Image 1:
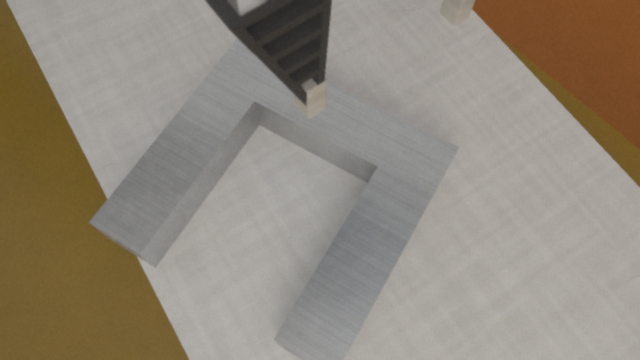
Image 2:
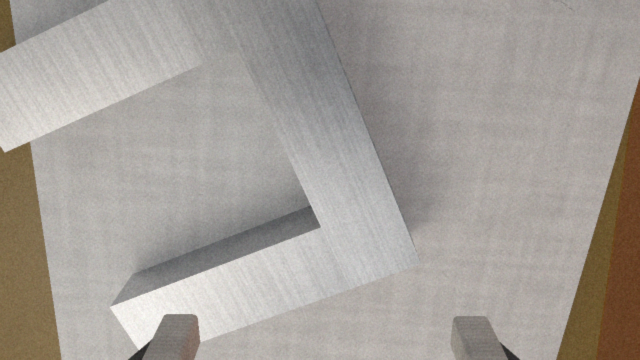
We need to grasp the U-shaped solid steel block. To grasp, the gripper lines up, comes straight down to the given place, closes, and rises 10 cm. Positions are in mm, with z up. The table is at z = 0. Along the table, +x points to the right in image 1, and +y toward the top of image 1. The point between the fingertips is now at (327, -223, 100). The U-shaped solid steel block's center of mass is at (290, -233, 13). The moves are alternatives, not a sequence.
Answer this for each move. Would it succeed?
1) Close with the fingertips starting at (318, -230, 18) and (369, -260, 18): No.
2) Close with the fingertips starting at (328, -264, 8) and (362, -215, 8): No.
